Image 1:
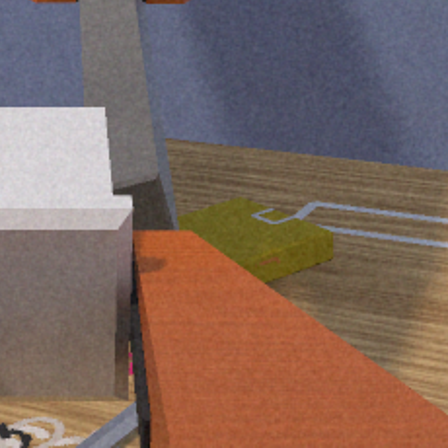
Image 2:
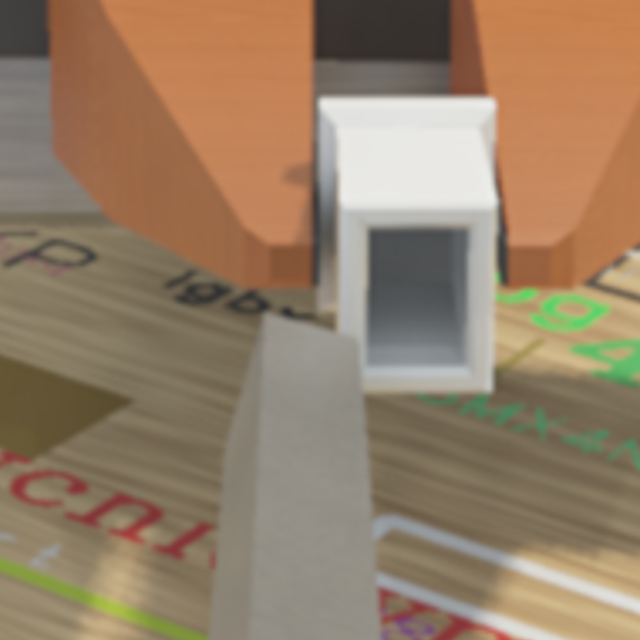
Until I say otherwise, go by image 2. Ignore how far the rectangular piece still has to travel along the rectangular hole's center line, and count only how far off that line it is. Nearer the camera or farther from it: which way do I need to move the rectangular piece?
Nearer the camera.

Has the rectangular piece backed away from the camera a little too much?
Yes

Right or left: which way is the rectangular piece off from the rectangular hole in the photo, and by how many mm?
Left, 10.3 mm

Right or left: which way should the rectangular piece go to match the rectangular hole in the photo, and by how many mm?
Right, 10.3 mm

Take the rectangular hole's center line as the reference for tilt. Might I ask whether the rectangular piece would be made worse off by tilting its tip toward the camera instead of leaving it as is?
No

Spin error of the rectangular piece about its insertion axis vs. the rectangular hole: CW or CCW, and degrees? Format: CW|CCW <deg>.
CW 16

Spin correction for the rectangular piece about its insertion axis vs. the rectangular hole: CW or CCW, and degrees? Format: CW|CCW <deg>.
CCW 16
